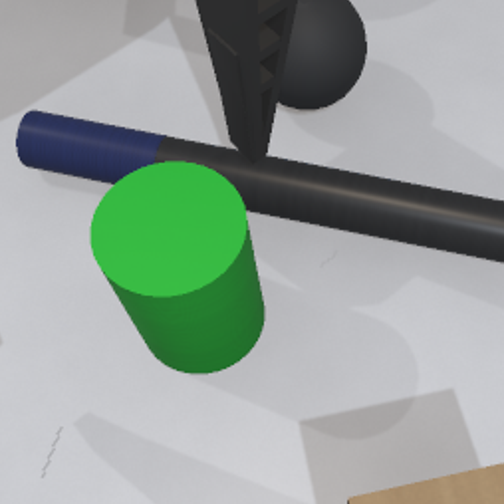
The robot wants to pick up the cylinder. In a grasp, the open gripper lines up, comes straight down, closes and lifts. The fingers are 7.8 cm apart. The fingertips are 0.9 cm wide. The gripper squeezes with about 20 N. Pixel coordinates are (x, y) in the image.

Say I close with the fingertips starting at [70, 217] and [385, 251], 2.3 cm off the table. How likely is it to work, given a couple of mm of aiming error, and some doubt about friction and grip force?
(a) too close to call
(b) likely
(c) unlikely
a
